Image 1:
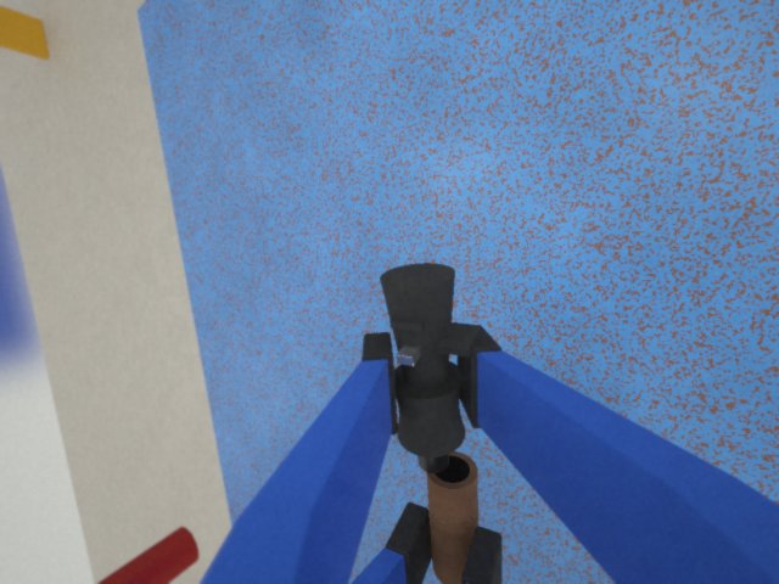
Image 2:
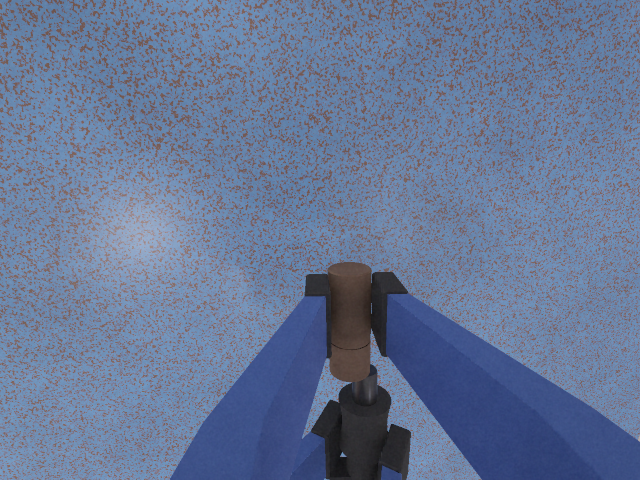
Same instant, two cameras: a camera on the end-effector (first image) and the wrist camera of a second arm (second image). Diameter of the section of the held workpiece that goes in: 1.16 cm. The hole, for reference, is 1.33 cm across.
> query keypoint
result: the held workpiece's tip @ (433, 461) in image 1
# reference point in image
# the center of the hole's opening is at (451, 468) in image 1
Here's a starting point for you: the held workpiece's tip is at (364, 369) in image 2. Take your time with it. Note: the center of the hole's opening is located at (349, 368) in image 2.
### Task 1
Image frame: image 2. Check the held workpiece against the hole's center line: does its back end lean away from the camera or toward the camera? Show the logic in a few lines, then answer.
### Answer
Leading end at (364, 369)
50 mm back along its center line: (364, 464)
If it were straight, that would be at (363, 457)
The difference has a component of 7.2 px toward the camera
At about 1.91 px/mm, that's 7.2 / 1.91 = 3.8 mm
Its back end leans asin(3.8 / 50) = 4° that way, so its leading end points away from the camera
Answer: Toward
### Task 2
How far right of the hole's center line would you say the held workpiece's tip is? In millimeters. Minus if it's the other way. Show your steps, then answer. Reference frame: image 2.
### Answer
Leading end at (364, 369), hole at (349, 368)
Gap along the axis ≈ 0.8 mm
Pushed straight in, it lands at (364, 367)
Its miss has a component of 15.1 px right
Scale that way ≈ 2.2 px/mm
Offset = 15.1 / 2.2 = 6.9 mm
Answer: +6.9
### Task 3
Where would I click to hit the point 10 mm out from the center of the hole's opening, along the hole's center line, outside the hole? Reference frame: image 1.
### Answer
(450, 445)
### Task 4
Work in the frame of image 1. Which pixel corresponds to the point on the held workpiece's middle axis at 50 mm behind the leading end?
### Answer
(423, 344)
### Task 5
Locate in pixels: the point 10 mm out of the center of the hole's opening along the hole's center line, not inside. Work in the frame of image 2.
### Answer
(349, 387)
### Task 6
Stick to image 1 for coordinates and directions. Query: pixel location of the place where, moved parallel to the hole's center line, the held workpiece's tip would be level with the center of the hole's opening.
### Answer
(433, 463)
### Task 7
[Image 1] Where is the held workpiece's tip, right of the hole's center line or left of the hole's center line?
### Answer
Left
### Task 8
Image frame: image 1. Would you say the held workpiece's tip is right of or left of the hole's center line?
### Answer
Left
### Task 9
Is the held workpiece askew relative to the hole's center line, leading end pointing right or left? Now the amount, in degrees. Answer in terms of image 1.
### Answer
Right, 1°
